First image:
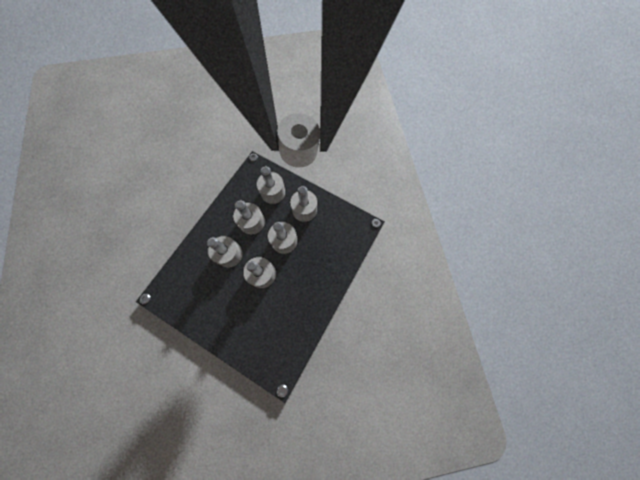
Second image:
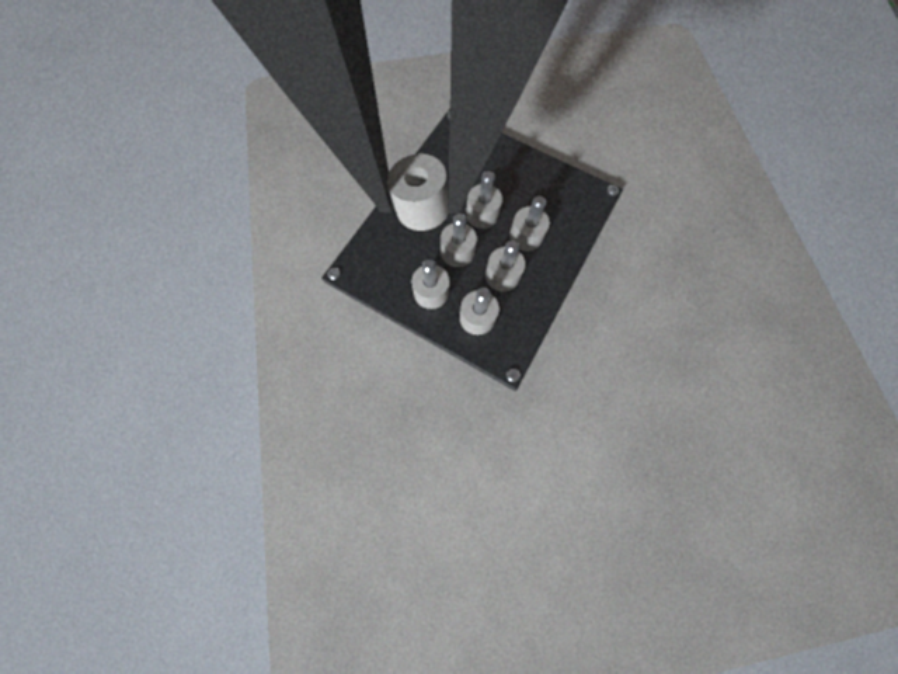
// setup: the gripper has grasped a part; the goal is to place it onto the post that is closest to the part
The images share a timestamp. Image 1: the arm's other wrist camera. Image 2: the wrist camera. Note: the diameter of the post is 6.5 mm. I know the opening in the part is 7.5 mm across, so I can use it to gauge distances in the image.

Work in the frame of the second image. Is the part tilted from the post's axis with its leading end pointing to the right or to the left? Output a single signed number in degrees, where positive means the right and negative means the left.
5

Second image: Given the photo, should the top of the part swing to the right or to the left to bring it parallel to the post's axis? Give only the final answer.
Right

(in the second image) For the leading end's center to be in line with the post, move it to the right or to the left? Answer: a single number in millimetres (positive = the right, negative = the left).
0.2

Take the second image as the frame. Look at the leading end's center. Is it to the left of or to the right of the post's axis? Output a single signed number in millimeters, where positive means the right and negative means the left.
-0.2

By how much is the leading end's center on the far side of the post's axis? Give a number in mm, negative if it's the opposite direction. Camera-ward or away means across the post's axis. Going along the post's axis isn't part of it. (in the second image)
0.1

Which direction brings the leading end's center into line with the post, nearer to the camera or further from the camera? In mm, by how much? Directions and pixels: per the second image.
0.1 mm nearer

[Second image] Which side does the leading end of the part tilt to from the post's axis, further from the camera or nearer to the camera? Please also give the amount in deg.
3° nearer
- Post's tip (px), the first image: (302, 190)
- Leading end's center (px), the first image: (298, 150)
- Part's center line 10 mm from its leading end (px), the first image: (298, 138)
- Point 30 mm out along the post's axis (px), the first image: (299, 163)
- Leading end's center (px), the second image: (423, 208)
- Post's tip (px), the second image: (428, 264)
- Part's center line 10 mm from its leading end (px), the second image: (418, 187)
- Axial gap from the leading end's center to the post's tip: 41.1 mm
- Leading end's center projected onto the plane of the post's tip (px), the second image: (428, 264)
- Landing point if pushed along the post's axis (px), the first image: (302, 190)
